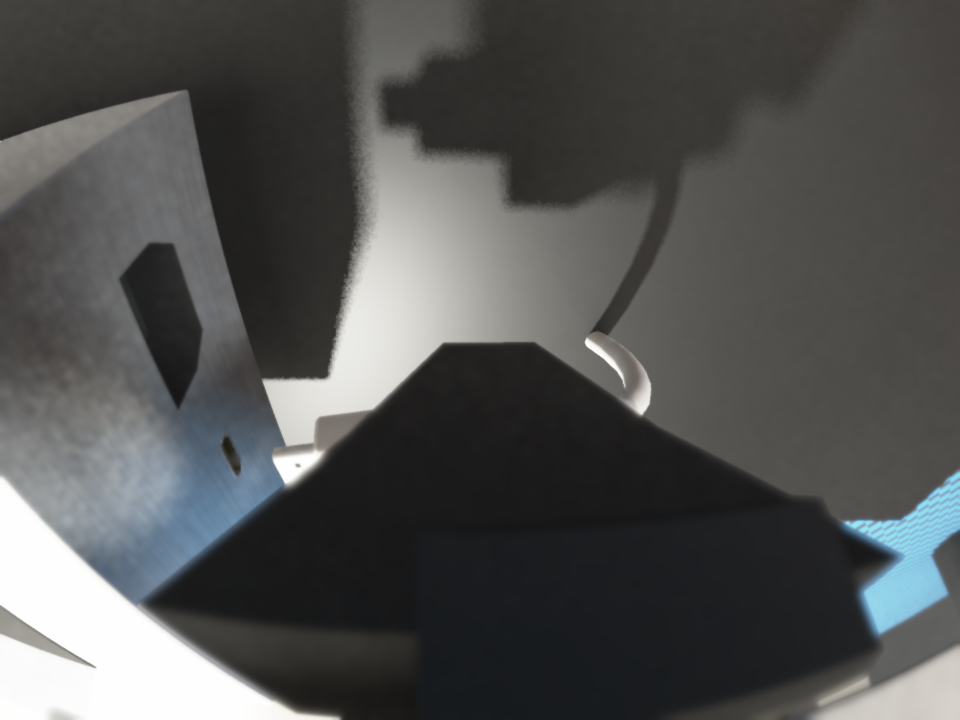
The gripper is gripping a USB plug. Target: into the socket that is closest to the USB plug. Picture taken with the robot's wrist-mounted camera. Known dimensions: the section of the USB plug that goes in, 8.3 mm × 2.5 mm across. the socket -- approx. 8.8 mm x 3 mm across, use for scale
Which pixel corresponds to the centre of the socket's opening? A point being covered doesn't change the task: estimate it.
(232, 456)

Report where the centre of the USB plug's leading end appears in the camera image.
(281, 468)

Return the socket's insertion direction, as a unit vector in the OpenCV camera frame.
[-1.00, 0.01, -0.05]

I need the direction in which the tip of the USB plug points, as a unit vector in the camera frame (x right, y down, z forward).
[-0.99, 0.14, -0.10]

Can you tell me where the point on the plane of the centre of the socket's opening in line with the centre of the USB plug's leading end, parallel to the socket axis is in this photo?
(216, 465)

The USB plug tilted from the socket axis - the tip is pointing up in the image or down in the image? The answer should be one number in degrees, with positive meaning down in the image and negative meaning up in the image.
8

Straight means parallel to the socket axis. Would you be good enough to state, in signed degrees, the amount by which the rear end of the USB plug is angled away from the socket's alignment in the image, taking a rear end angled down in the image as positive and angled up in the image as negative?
-8°

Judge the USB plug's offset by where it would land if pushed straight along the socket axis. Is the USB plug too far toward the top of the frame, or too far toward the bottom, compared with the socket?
Too far toward the bottom

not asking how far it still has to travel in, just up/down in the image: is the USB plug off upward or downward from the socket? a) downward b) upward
a

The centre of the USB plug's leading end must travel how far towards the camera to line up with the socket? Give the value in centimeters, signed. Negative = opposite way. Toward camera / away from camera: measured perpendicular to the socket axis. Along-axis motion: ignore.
-0.6

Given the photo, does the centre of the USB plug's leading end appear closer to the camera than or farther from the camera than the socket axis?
Closer

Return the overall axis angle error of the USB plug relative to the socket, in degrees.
8
